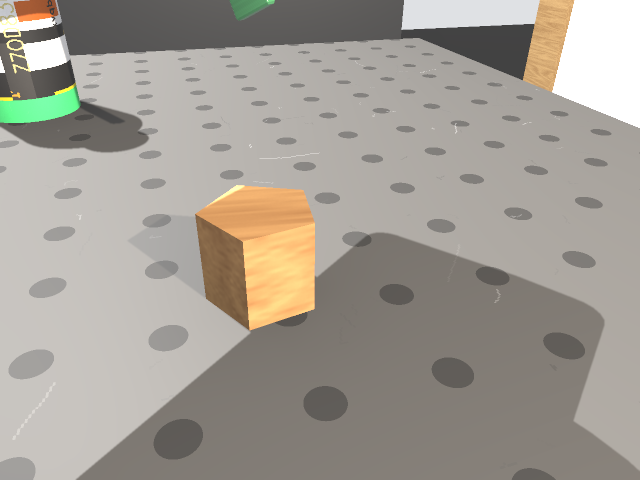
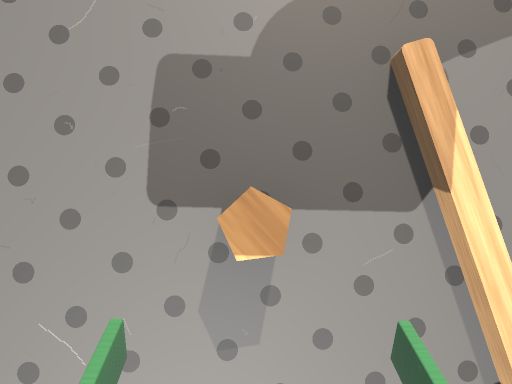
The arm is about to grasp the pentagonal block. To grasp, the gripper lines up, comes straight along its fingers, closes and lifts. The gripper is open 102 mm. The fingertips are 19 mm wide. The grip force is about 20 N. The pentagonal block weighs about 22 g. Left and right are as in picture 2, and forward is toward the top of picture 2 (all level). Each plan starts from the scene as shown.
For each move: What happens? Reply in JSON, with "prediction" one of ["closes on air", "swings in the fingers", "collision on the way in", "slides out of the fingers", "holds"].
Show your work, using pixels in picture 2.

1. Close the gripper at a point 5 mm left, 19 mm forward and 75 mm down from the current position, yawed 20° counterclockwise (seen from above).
Open fingertips: [159, 296] and [326, 237]
Their height above the table: 12 mm
Way in: clear.
The fingers overlap it by 16 mm from their tips.
They meet a corner or a slope.
That's too steep for friction to hold.
Answer: {"prediction": "slides out of the fingers"}

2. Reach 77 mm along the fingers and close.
Open fingertips: [164, 241] and [343, 244]
Their height above the table: 17 mm
Way in: clear.
The fingers overlap it by 20 mm from their tips.
Width at the pads: 33 mm
Once gripped, the pads press on it about 20° from head-on.
Weight: about 22 g
Center of mass: [254, 225]
The pads can hold that.
Answer: {"prediction": "holds"}
